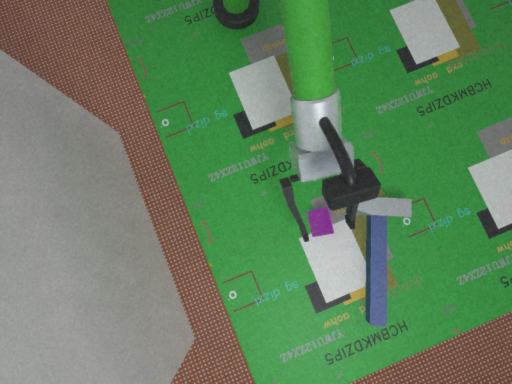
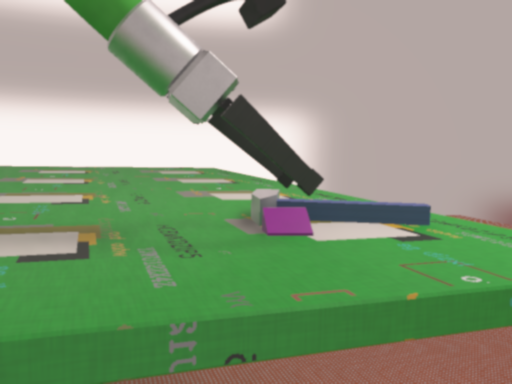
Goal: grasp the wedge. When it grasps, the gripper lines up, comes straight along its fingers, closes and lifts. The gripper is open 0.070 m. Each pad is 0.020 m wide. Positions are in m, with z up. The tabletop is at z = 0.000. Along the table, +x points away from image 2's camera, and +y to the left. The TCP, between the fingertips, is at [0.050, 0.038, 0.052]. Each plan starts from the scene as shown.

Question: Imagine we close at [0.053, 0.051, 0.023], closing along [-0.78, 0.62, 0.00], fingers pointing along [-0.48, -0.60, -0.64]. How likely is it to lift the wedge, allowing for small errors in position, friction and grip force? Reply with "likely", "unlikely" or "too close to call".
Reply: unlikely

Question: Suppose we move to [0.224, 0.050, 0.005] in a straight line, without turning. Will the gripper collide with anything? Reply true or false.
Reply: true

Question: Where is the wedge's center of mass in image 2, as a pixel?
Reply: [286, 223]

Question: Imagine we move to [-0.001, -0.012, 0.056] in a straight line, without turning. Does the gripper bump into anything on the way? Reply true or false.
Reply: false

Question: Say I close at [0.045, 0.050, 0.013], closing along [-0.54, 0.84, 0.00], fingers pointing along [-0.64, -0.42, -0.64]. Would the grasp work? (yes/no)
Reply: yes

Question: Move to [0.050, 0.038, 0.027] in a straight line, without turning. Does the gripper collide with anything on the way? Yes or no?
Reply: No

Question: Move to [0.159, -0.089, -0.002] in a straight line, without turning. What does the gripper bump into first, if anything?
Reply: The hammer
